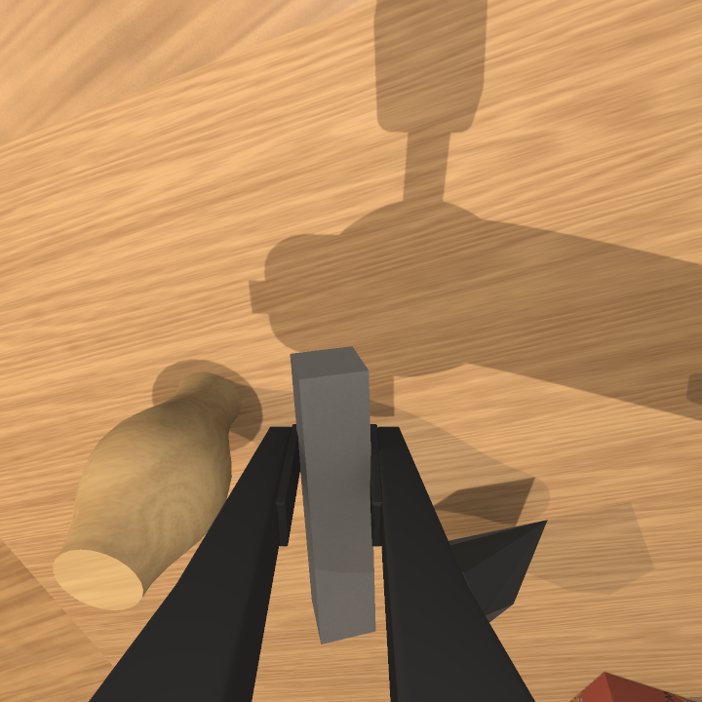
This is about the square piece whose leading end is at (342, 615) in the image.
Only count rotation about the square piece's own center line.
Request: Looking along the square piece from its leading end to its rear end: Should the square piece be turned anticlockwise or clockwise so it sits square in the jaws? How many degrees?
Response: 14° anticlockwise
